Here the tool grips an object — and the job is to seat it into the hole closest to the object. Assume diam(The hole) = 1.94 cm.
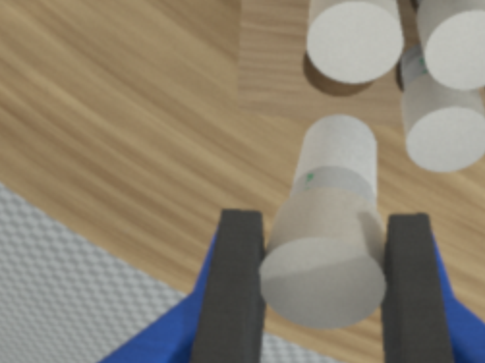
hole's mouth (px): (341, 65)
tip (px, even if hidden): (340, 144)
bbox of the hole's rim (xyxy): [302, 32, 380, 96]
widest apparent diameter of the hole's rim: 78 px
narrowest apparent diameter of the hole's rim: 64 px
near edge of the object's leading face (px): (340, 116)
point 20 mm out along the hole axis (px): (341, 114)
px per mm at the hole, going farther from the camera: 3.3
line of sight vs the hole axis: 33°
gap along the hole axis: 26.4 mm
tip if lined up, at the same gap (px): (341, 132)
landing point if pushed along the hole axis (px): (339, 77)

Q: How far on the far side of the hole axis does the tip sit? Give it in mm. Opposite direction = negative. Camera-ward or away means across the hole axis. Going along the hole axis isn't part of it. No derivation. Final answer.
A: 3.7

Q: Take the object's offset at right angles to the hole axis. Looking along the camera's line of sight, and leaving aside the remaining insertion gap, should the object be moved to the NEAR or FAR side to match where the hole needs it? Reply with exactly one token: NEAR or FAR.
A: NEAR

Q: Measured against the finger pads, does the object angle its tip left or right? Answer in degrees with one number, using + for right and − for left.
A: 4

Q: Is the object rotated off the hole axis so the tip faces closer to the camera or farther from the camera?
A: farther

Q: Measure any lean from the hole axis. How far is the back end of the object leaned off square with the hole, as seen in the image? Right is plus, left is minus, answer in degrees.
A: -3°
